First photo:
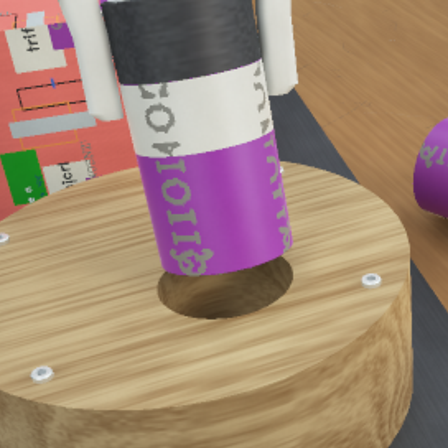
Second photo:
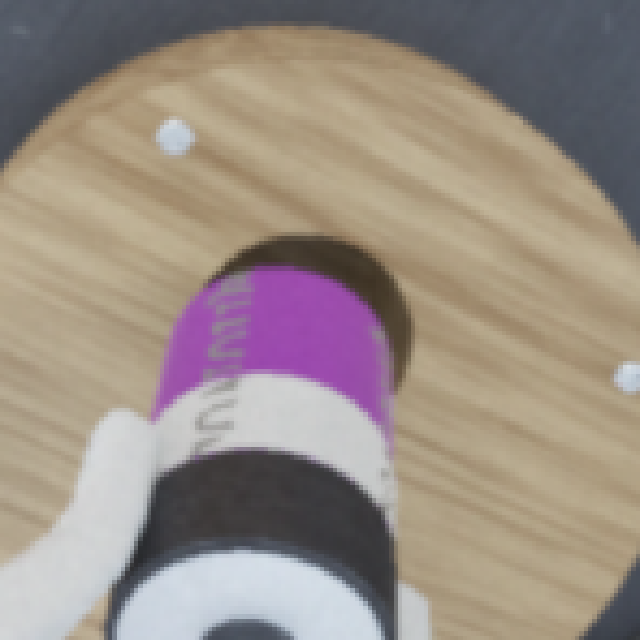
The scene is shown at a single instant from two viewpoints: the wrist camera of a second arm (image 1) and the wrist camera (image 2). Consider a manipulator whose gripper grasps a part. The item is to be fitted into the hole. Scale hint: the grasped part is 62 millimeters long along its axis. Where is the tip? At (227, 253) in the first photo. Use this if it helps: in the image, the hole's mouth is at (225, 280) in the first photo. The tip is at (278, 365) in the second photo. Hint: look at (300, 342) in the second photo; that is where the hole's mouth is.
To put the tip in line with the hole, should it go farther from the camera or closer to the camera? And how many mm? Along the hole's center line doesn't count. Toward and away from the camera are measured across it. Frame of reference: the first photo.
Closer, 4 mm

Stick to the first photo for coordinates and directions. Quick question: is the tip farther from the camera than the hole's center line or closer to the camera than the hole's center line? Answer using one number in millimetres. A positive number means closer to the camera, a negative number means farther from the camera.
-4

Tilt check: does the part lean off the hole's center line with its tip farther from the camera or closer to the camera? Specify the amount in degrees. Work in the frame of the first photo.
Closer, 13 degrees
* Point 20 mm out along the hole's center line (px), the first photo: (213, 207)
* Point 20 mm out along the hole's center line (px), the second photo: (313, 391)
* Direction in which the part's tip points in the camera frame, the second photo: [0.02, -0.43, 0.90]
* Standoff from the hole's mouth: 5 mm
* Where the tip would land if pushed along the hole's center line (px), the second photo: (276, 353)
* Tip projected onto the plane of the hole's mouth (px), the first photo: (230, 271)

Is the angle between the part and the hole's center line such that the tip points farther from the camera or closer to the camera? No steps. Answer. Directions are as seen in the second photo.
Closer
